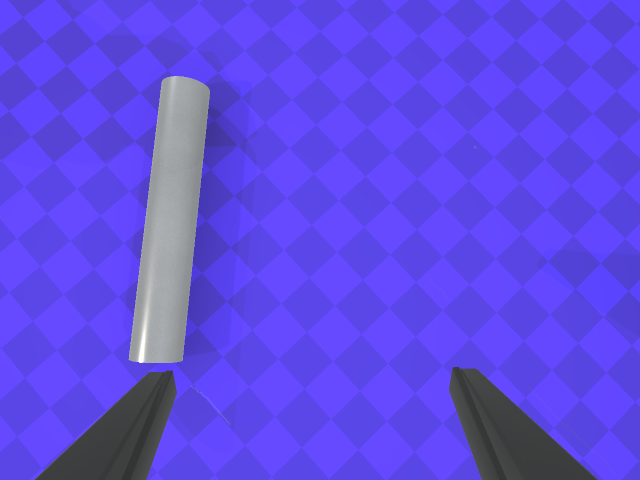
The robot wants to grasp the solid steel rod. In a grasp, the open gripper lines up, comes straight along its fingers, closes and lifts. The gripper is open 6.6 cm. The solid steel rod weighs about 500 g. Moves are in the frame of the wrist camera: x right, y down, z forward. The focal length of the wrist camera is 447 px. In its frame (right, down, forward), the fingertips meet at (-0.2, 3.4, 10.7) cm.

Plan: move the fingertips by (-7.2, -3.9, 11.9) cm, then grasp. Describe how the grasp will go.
It's held firmly, and lifts cleanly.

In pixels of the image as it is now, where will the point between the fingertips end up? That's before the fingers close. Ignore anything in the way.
(174, 229)
